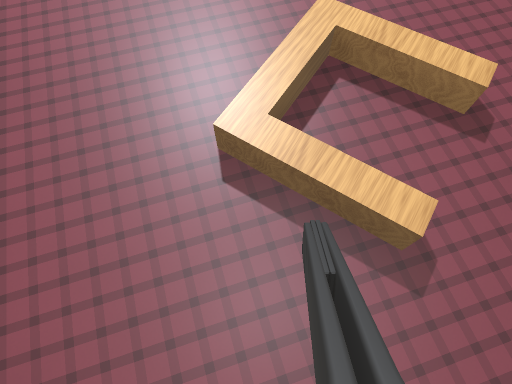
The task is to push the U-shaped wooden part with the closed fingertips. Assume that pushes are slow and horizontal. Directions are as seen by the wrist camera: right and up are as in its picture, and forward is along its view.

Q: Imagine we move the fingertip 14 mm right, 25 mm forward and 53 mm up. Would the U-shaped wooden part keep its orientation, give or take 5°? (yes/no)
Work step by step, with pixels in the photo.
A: The push goes from (313, 234) to (334, 114).
In the photo, it goes mostly up.
The center of mass is at (337, 97). Projected to the push's height, it's at (338, 93).
The push's line passes through the center of mass.
Pushing up, through the center of mass, slides it with almost no turn.
Answer: yes
